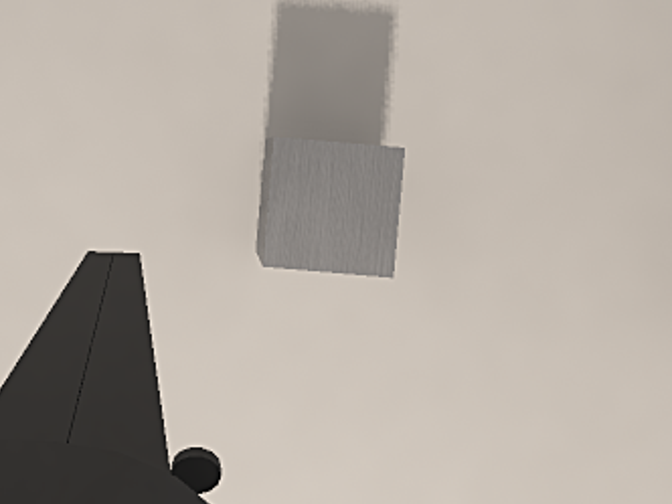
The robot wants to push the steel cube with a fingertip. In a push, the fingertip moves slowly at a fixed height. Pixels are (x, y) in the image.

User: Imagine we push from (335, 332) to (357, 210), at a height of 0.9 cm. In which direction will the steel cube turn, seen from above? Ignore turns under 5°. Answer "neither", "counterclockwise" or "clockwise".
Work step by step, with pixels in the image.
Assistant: In the image, it goes mostly up.
The center of mass is at (324, 203). Projected to the push's height, it's at (320, 201).
The push's line passes right of the center of mass.
Pushing up, right of the center of mass, turns it counterclockwise.
Answer: counterclockwise
